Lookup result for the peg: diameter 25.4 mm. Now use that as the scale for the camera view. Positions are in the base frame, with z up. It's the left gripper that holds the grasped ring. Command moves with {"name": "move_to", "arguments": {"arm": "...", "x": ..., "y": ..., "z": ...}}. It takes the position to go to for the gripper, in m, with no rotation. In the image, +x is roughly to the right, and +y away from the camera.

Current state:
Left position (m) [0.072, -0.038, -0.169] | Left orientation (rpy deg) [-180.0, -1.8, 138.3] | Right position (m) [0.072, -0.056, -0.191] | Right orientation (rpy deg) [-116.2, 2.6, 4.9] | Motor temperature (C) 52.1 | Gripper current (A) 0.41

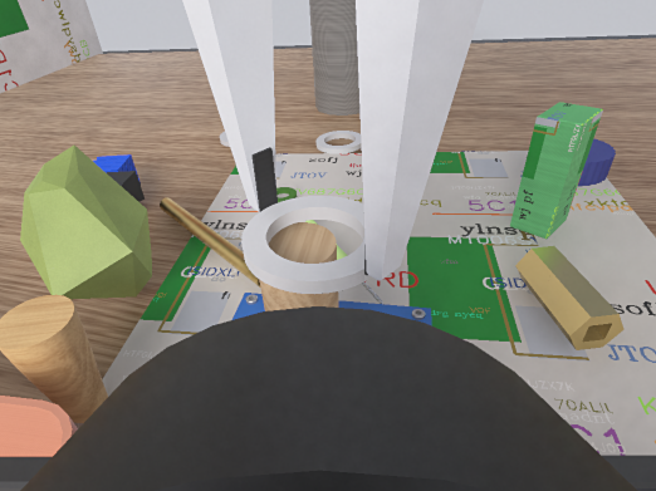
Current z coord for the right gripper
-0.191

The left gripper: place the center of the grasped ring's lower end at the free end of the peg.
{"name": "move_to", "arguments": {"arm": "left", "x": 0.065, "y": -0.032, "z": -0.172}}
